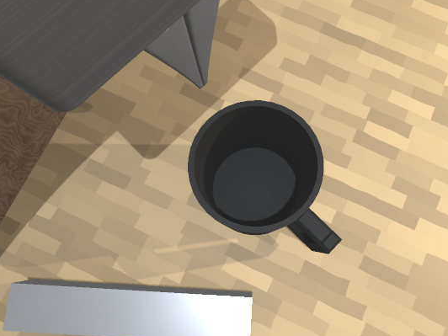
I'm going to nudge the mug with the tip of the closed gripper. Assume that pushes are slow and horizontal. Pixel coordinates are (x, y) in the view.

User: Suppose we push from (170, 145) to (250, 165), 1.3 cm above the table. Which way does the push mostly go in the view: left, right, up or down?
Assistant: right

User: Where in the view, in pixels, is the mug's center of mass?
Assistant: (261, 186)

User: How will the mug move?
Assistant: It slides, and turns clockwise by about 20° (seen from above).
